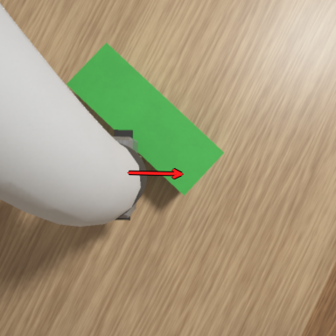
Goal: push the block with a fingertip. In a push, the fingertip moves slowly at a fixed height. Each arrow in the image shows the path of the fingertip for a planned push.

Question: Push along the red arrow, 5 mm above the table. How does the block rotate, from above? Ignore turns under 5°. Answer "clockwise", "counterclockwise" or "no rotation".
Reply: counterclockwise
